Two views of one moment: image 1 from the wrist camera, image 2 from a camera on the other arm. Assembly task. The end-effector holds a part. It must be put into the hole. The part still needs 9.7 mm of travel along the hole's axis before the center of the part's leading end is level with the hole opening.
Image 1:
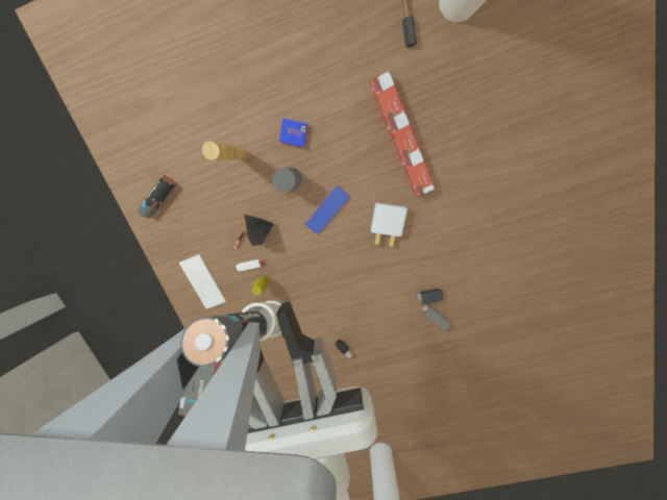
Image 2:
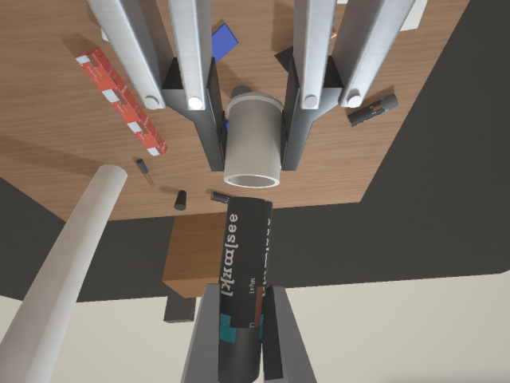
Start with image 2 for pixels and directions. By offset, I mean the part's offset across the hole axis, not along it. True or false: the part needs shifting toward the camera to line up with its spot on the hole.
False
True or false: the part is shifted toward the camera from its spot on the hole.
True
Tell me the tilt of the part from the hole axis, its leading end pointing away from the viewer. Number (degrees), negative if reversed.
1
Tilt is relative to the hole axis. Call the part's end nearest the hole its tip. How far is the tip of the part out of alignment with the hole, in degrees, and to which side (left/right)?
2 degrees, right
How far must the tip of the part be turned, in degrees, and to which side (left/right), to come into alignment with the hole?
2 degrees, left
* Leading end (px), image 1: (252, 326)
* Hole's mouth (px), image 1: (256, 322)
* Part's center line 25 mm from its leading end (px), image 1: (239, 330)
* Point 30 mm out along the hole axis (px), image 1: (240, 325)
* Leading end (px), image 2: (250, 200)
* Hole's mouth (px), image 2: (251, 181)
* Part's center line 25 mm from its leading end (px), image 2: (245, 255)
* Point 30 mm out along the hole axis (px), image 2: (248, 244)
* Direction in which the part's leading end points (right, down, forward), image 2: [0.09, -0.97, 0.21]
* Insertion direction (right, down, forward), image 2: [0.05, -0.98, 0.19]
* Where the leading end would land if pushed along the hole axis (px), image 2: (251, 180)
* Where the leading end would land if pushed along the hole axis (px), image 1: (257, 325)
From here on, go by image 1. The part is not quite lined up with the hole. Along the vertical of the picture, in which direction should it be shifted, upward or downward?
Upward
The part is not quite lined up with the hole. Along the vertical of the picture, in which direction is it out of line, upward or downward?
Downward
